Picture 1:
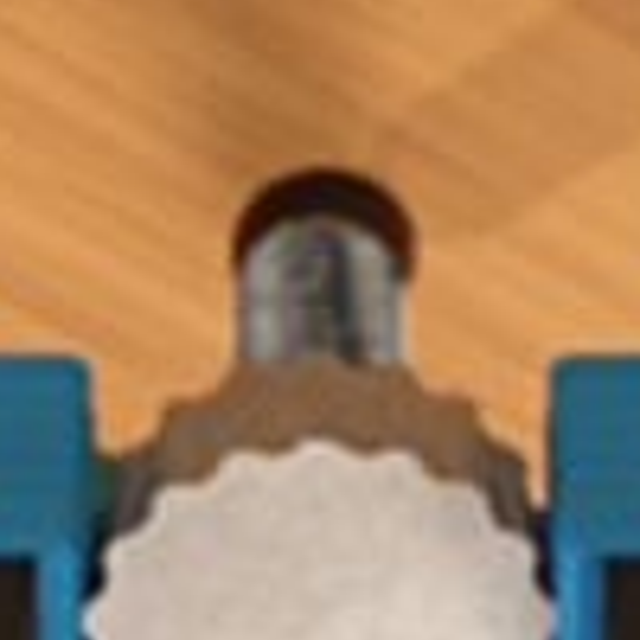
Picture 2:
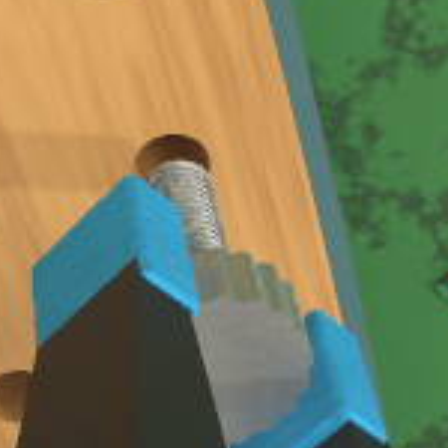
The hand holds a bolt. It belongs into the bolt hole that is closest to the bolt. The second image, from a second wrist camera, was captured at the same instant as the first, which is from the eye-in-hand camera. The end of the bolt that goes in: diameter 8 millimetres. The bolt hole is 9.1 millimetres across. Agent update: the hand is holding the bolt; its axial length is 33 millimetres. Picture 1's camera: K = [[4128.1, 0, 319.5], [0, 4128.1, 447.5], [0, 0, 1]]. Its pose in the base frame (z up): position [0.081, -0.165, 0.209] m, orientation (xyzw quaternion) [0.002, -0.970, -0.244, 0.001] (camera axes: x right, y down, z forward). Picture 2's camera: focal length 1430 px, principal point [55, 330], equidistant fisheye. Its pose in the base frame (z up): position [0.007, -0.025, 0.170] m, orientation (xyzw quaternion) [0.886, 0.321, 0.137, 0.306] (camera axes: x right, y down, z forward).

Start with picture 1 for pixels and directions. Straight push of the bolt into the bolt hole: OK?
Yes. It's lined up and straight, so guide it straight in.
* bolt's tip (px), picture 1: [319, 292]
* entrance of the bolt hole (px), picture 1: [324, 253]
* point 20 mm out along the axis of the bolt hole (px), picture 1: [324, 451]
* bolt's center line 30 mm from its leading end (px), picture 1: [320, 616]
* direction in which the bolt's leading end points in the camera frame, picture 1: [0.00, -0.47, 0.88]
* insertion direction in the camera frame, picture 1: [0.00, -0.47, 0.88]
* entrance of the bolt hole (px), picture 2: [171, 167]
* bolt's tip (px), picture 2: [177, 187]
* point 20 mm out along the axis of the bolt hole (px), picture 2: [192, 270]
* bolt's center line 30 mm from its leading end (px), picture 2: [212, 357]
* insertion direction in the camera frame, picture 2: [-0.05, -0.63, 0.78]
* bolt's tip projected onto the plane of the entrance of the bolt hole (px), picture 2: [173, 168]
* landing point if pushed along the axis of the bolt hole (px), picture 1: [319, 254]
